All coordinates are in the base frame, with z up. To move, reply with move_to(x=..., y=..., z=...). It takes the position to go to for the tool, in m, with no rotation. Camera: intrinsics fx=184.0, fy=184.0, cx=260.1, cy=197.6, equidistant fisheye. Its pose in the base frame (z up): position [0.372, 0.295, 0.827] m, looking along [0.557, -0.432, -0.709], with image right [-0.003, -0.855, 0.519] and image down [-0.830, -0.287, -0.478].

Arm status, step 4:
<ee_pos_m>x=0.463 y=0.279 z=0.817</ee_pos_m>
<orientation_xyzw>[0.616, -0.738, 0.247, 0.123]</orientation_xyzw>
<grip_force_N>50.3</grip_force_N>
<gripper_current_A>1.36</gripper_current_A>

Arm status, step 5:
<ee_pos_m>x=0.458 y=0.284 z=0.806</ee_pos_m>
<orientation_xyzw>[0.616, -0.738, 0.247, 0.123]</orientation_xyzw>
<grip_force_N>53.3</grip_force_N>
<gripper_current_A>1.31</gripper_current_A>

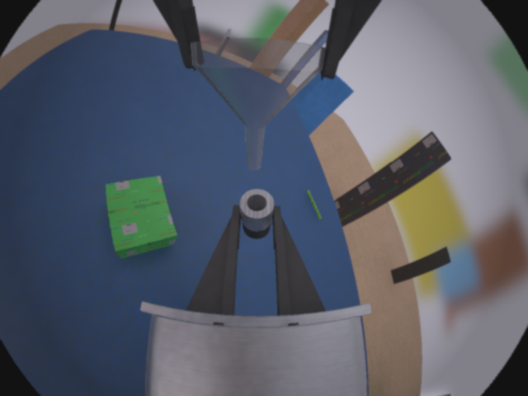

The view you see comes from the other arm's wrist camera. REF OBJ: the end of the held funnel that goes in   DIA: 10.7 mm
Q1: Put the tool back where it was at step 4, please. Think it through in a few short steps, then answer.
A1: Now at x=0.458 y=0.284 z=0.806
Move by x=0.005 y=-0.005 z=0.011
x: 0.458 + 0.005 = 0.463
y: 0.284 - 0.005 = 0.279
z: 0.806 + 0.011 = 0.817
Final answer: move_to(x=0.463, y=0.279, z=0.817)

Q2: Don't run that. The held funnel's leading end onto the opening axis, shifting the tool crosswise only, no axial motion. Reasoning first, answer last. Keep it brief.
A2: Now at x=0.458 y=0.284 z=0.806
Move by x=-0.014 y=-0.002 z=0.001
x: 0.458 - 0.014 = 0.444
y: 0.284 - 0.002 = 0.282
z: 0.806 + 0.001 = 0.807
Final answer: move_to(x=0.444, y=0.282, z=0.807)
